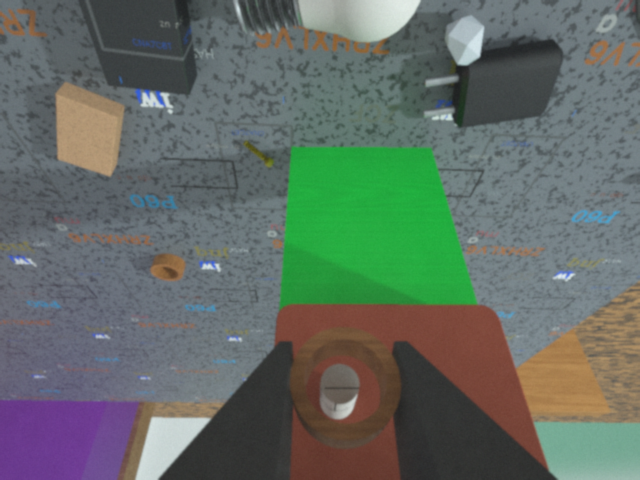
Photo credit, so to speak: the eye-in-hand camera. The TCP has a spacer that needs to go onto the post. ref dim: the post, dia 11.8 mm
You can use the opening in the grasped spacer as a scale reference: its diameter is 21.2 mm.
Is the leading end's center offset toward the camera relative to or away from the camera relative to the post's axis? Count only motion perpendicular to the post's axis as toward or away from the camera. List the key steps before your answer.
Leading end at (342, 392), post at (340, 383)
Gap along the axis ≈ 6.4 mm
Pushed straight on, it lands at (341, 398)
Its miss has a component of 14.1 px toward the camera
Scale that way ≈ 3.42 px/mm
Offset = 14.1 / 3.42 = 4.1 mm
Answer: toward
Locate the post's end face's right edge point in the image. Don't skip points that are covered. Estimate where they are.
(359, 387)
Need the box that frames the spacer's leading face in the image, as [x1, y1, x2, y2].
[293, 344, 393, 448]
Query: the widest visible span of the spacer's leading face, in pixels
106
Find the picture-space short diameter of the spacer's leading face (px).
99
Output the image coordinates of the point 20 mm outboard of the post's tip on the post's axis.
(343, 360)
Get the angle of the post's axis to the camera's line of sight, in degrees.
17
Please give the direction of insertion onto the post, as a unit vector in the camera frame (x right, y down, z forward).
[-0.01, 0.61, 0.79]
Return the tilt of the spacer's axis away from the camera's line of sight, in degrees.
16
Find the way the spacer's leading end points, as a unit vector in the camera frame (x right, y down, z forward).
[0.00, 0.62, 0.79]
